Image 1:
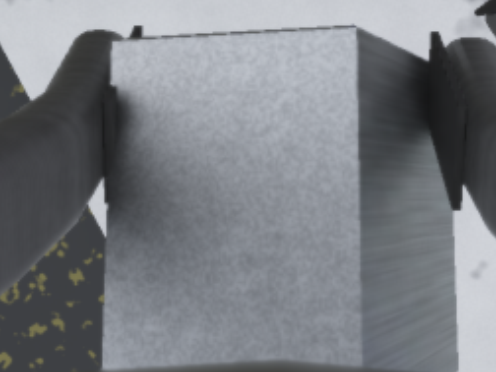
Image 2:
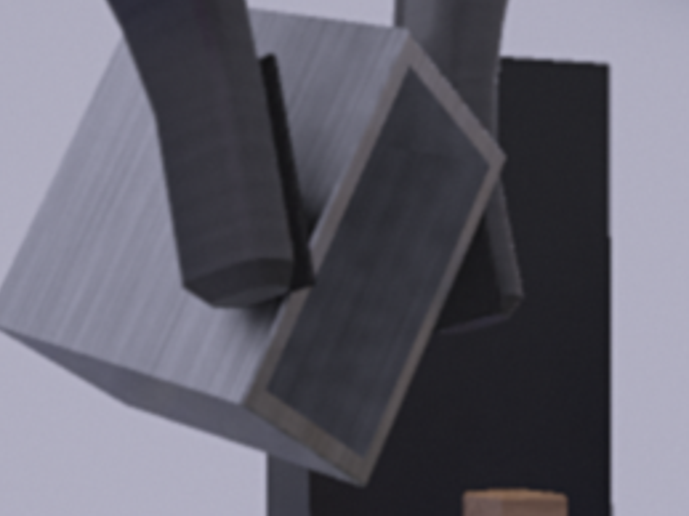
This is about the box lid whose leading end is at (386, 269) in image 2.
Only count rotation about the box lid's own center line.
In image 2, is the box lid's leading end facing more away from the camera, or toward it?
Toward

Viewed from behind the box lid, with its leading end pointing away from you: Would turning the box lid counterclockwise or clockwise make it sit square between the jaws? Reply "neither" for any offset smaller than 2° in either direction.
Clockwise

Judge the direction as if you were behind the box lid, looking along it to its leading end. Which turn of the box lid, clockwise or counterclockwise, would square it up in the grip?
Clockwise

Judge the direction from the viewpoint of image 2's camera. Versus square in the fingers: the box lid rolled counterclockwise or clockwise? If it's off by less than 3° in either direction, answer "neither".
Clockwise
